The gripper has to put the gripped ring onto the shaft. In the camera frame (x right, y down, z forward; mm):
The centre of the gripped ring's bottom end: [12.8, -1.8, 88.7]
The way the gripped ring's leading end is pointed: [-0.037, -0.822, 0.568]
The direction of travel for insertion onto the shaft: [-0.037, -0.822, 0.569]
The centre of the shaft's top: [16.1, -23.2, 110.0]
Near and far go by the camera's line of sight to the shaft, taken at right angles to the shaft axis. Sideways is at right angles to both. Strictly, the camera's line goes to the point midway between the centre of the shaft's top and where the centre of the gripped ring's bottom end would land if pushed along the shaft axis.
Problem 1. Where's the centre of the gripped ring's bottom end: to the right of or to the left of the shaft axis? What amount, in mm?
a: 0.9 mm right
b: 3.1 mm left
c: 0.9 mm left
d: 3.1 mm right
b

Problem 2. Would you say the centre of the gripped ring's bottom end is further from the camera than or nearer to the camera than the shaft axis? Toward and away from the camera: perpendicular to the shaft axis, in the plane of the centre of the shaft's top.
Nearer

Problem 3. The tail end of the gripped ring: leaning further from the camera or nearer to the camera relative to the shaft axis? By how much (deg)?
0.0 degrees

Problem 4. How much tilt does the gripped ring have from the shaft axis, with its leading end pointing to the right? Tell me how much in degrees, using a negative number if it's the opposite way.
0.0
